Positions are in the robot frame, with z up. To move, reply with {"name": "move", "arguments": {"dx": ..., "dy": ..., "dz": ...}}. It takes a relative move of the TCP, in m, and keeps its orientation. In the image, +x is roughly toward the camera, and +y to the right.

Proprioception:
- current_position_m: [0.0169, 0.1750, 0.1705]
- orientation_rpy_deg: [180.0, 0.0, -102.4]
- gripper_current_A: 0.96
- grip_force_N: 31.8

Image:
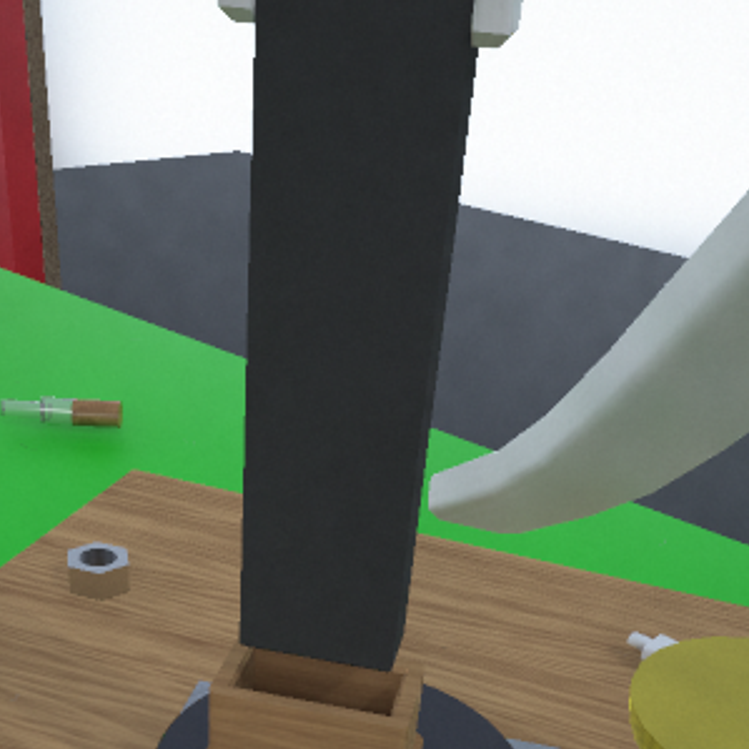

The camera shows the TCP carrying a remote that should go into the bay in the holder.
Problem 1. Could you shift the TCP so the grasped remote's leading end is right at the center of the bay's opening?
{"name": "move", "arguments": {"dx": 0.0000, "dy": 0.0000, "dz": -0.0087}}
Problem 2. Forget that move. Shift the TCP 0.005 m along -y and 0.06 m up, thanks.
{"name": "move", "arguments": {"dx": 0.0000, "dy": -0.0050, "dz": 0.0600}}
